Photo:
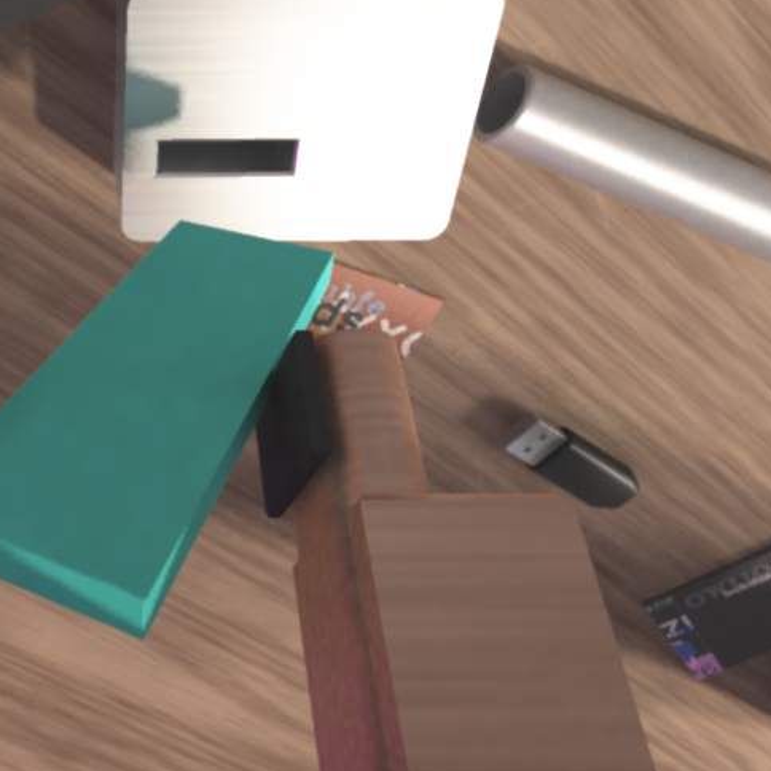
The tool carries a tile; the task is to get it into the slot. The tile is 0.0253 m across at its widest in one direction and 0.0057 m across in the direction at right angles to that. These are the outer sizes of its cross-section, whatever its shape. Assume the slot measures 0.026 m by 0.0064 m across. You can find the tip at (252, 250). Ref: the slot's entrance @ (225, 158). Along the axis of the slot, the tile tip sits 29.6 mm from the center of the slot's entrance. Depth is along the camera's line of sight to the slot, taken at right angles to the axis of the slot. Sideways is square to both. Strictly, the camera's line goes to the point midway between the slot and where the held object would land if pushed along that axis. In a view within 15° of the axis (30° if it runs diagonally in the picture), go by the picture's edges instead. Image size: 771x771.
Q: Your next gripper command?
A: Tilt the tile's back end 24° right and 14° away from the camera, pivoting on its tip. Shift the tile 2.1 mm right and 3.9 mm towards the camera. Then guide it straight in.
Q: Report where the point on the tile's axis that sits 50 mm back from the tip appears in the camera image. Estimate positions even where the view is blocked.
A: (127, 423)
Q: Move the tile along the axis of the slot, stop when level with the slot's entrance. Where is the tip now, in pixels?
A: (223, 180)
